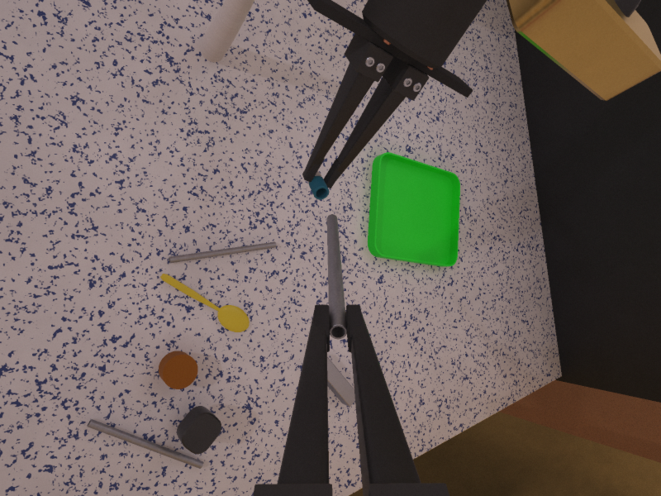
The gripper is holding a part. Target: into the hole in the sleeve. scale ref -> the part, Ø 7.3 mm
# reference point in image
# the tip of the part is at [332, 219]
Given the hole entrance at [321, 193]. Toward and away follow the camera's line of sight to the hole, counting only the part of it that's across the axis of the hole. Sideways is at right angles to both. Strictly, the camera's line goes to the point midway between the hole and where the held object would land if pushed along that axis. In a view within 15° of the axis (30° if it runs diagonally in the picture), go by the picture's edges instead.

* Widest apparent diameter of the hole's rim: 12 px
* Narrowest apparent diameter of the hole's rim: 9 px
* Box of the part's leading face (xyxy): [326, 214, 337, 224]
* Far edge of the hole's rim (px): [323, 197]
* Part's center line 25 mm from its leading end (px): [332, 233]
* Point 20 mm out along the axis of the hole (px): [329, 208]
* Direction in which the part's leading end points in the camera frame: [-0.02, -0.42, 0.91]
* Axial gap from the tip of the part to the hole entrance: 29.3 mm
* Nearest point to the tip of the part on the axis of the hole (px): [333, 216]
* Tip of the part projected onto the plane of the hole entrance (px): [320, 195]
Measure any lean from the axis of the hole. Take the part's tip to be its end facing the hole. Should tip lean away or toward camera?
toward
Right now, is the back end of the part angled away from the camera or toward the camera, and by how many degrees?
Toward the camera, 22 degrees
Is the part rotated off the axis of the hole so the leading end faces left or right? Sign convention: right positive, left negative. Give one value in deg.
8
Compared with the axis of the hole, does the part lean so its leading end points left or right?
Right
